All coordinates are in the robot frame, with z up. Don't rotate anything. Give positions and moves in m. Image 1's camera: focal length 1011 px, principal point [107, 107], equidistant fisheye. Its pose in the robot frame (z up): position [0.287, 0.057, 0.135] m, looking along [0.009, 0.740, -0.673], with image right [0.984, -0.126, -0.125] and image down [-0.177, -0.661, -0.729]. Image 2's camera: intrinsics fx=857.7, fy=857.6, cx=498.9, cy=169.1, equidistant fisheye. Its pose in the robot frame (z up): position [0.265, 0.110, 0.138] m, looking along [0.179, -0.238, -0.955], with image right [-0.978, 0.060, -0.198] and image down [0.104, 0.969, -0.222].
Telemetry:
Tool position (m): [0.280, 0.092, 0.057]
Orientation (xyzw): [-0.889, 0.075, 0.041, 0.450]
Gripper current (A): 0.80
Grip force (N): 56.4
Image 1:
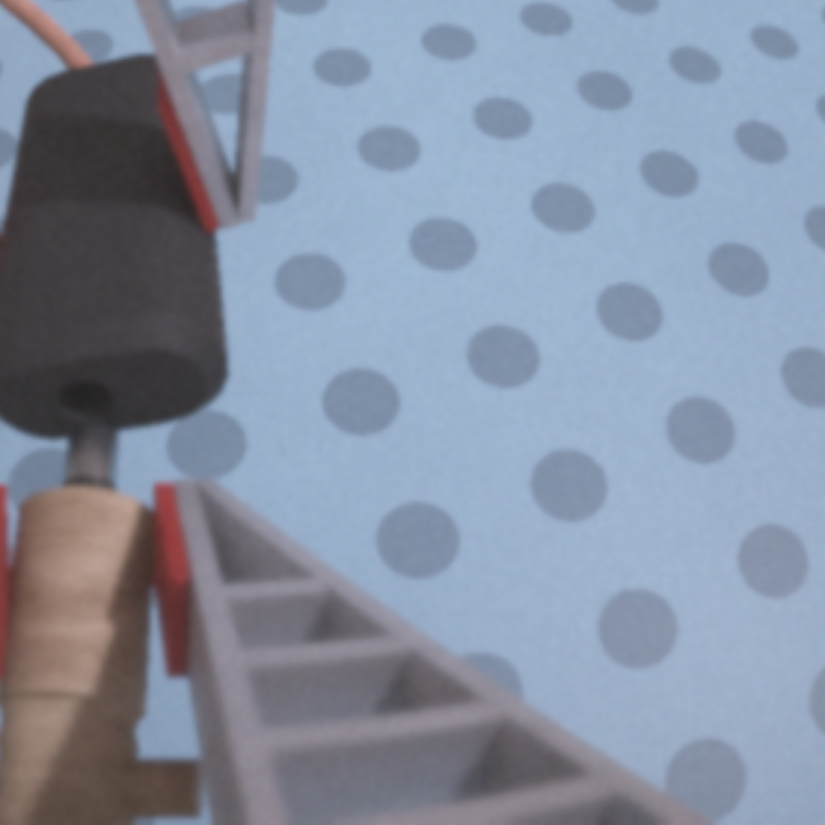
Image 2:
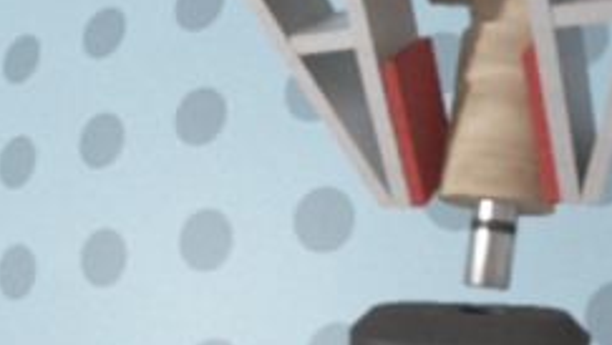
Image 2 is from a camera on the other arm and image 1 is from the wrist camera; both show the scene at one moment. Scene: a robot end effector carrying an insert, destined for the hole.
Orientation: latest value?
[-0.889, 0.075, 0.041, 0.450]
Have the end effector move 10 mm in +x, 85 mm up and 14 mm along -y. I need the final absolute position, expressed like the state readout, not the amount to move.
[0.290, 0.078, 0.142]
